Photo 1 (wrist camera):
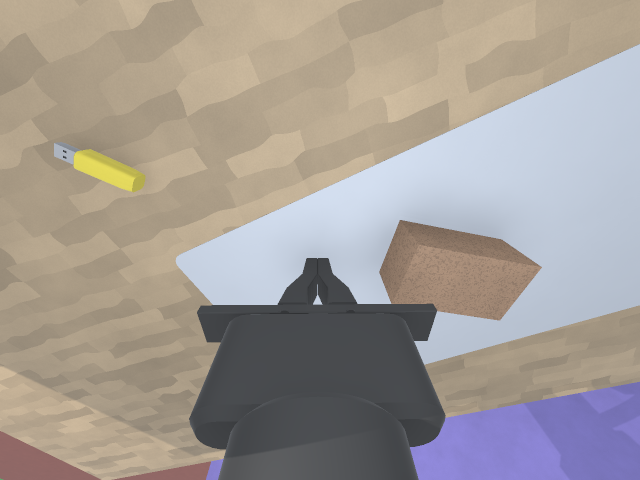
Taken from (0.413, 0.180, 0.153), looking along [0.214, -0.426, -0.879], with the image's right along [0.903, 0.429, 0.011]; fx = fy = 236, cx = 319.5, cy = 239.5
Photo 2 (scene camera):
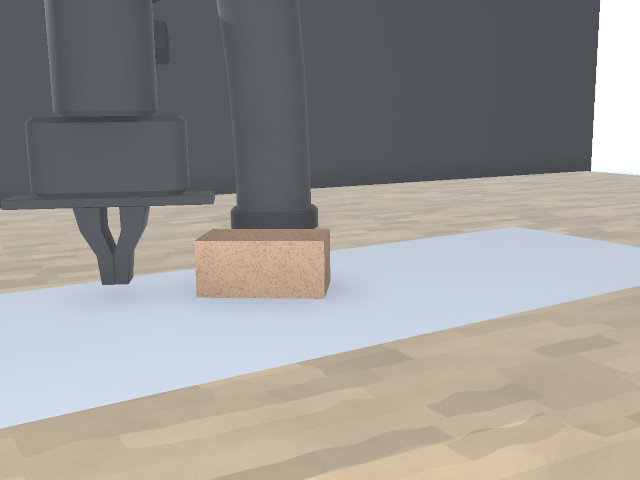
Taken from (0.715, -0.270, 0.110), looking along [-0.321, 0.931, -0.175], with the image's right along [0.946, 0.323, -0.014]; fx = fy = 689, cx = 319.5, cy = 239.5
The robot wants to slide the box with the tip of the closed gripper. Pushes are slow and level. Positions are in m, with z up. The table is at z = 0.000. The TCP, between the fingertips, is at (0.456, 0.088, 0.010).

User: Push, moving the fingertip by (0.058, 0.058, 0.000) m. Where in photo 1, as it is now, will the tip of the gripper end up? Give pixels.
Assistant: (430, 235)

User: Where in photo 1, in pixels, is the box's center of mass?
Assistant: (449, 270)

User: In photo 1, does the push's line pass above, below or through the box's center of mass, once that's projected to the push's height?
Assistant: Above it

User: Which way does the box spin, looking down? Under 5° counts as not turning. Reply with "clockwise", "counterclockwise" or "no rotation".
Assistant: clockwise

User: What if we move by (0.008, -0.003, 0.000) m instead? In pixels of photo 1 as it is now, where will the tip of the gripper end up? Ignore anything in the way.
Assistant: (325, 275)
